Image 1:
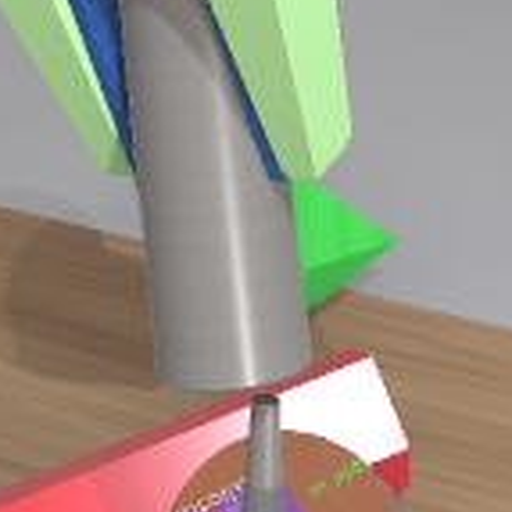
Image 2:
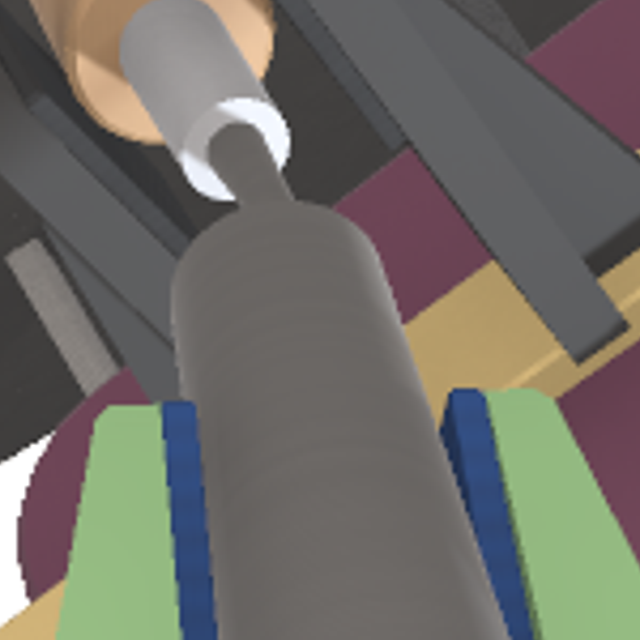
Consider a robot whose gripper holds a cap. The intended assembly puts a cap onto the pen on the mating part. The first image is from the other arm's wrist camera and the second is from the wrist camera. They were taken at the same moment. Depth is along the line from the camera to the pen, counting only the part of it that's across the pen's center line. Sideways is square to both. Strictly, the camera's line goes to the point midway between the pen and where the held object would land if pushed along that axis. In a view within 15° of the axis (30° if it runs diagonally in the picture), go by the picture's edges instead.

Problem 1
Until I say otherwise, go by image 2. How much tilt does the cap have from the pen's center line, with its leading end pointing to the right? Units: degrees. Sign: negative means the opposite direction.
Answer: 8
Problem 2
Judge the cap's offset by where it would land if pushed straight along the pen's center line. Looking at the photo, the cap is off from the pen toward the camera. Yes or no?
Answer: No
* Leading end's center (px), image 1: (234, 369)
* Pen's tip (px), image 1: (265, 399)
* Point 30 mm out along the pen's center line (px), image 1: (272, 2)
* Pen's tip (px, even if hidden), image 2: (287, 232)
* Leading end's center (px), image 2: (276, 294)
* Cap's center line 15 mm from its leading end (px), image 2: (314, 452)
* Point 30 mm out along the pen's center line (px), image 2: (491, 564)
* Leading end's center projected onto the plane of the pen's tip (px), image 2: (263, 271)
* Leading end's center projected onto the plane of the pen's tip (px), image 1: (234, 403)
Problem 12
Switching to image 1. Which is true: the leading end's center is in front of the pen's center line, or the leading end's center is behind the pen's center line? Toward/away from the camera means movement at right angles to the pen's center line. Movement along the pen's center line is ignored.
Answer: In front
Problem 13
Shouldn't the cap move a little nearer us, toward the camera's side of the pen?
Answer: No
